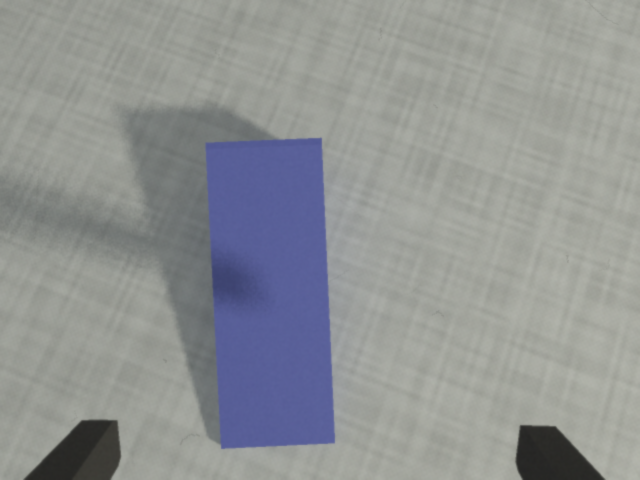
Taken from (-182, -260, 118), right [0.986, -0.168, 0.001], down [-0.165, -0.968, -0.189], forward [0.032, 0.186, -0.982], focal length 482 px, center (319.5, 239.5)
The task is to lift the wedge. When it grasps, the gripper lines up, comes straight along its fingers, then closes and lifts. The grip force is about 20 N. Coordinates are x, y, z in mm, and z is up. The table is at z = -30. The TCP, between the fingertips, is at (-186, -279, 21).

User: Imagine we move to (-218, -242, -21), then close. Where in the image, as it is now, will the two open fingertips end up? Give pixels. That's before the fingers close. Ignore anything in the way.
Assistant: (55, 289) and (317, 292)

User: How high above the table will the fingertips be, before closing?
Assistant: 9 mm

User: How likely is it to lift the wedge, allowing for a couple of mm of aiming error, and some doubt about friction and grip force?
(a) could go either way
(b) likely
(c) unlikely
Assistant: c

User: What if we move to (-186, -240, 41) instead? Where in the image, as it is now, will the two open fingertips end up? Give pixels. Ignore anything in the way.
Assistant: (50, 215) and (506, 220)
